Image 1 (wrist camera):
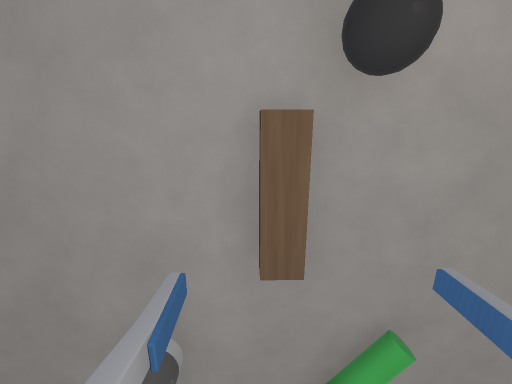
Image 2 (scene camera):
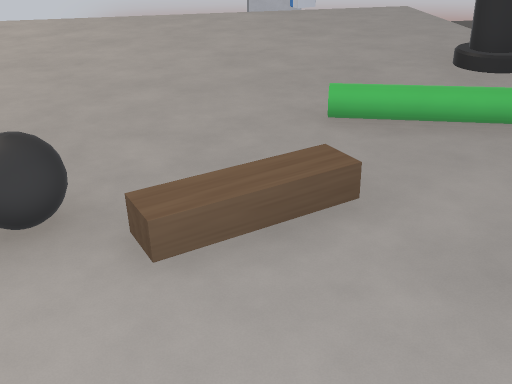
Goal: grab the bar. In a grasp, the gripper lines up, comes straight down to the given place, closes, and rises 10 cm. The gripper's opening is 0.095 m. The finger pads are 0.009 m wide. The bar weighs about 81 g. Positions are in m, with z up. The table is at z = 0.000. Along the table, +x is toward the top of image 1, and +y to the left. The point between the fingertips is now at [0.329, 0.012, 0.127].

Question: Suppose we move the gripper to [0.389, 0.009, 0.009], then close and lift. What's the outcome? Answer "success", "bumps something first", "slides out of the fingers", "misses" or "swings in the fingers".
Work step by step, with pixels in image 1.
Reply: Open fingertips: [221, 123] and [341, 123]
Their height above the table: 0.009 m
Way in: clear.
The fingers overlap it by 0.016 m from their tips.
Width at the pads: 0.037 m
Once gripped, the pads press on it head-on.
Weight: about 81 g
Center of mass: [282, 198], 0.061 m horizontally from the middle of where it's gripped
The pads can hold that.
Answer: success

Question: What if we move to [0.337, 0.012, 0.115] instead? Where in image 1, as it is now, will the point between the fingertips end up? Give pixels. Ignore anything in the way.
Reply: [305, 247]

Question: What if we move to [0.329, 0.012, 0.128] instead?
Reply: [312, 283]
